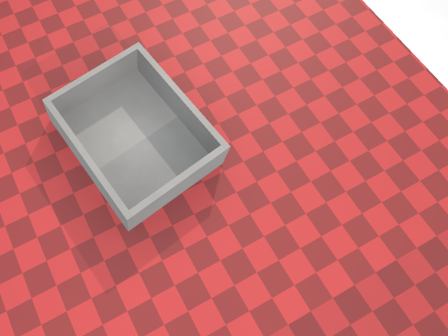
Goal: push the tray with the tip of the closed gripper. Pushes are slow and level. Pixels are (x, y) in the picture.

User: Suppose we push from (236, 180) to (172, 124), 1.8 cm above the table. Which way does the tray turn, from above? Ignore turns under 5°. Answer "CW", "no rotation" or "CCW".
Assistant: CCW
